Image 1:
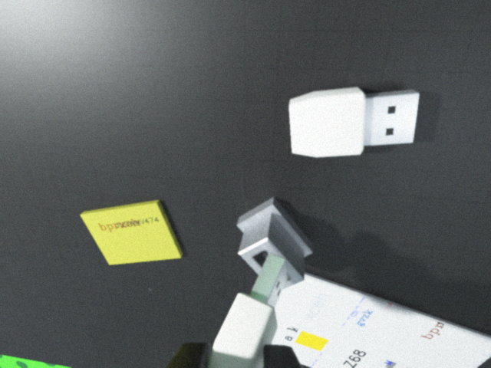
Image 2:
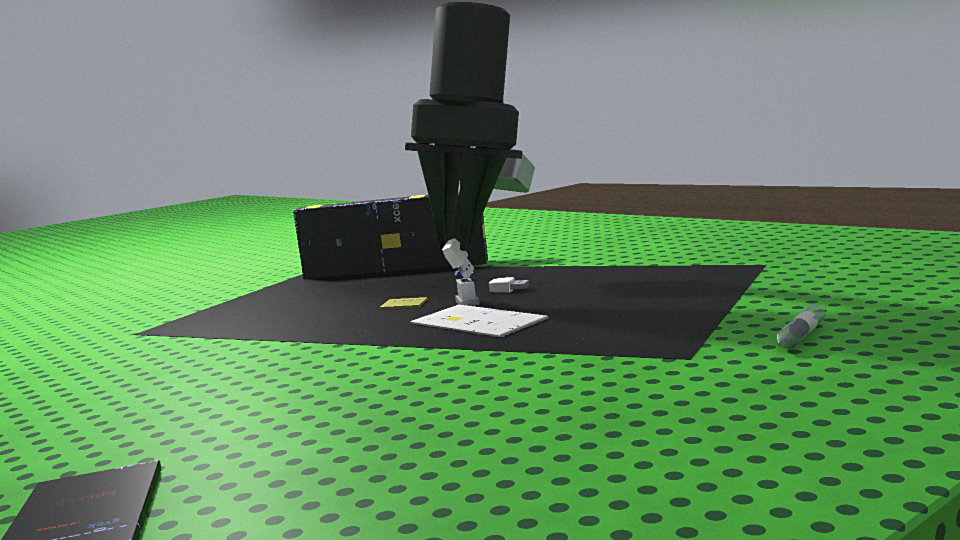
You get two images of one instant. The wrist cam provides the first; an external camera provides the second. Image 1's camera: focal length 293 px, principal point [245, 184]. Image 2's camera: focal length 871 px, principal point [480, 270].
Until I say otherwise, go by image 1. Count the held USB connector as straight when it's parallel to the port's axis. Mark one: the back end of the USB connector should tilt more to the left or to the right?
right

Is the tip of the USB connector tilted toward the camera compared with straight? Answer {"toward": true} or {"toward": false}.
{"toward": true}

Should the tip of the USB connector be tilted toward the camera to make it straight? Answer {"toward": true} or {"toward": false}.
{"toward": false}

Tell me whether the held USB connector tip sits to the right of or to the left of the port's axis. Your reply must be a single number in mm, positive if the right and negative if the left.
1.9

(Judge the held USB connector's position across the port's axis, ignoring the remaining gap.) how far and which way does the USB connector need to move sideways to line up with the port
1.9 mm left

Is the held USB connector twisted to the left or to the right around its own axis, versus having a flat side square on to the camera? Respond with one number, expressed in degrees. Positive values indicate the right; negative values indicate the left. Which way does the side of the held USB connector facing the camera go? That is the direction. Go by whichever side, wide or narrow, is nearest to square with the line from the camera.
-12

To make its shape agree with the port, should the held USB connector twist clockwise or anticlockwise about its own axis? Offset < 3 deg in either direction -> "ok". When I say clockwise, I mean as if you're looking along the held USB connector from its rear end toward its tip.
Anticlockwise

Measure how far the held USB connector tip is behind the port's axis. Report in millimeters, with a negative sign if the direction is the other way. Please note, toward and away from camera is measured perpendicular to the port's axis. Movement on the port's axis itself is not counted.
-4.9

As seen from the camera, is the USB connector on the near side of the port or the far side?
near
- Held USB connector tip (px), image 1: [278, 265]
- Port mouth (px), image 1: [271, 267]
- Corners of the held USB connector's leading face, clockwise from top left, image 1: [269, 252], [286, 258], [287, 278], [272, 272]
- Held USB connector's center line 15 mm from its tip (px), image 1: [254, 321]
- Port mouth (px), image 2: [465, 280]
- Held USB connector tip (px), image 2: [469, 273]
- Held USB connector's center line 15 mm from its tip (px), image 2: [459, 258]
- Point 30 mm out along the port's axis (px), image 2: [460, 241]
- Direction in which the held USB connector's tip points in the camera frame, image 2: [0.54, 0.76, 0.36]
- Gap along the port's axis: 4.1 mm
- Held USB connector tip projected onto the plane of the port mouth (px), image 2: [470, 279]
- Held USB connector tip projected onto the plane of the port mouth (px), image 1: [279, 255]

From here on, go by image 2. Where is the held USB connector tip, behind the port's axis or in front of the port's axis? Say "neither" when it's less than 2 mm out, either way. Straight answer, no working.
Behind

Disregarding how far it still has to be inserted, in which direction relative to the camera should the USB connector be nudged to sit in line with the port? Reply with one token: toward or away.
toward
